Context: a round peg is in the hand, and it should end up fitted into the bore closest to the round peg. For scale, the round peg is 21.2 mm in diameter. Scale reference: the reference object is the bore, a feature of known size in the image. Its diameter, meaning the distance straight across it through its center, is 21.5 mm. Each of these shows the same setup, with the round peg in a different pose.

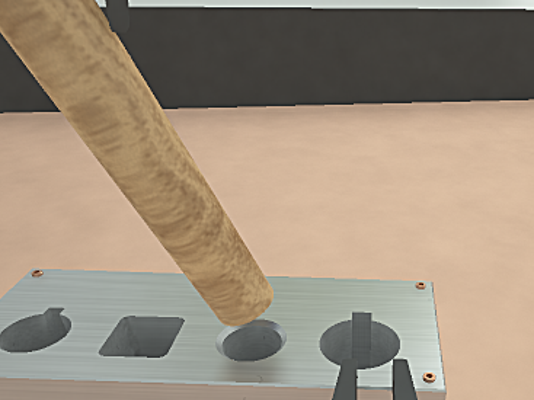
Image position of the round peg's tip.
(245, 303)
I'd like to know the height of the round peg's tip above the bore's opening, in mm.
14.1 mm

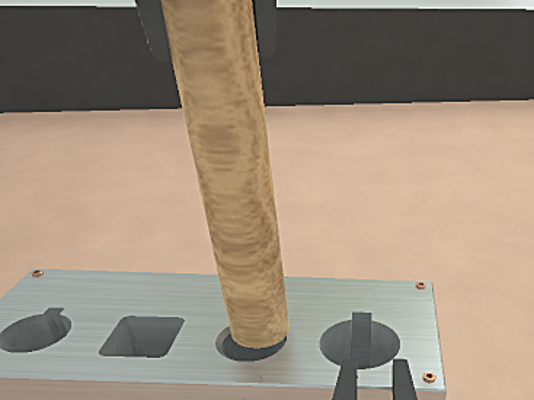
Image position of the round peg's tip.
(260, 329)
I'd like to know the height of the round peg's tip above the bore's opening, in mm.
1.0 mm
